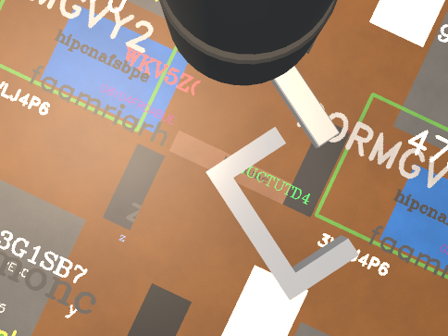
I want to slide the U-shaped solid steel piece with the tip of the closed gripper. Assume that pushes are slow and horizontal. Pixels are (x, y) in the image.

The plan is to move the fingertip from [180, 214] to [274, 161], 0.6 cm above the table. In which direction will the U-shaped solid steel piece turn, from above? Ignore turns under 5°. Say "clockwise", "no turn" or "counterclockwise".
clockwise
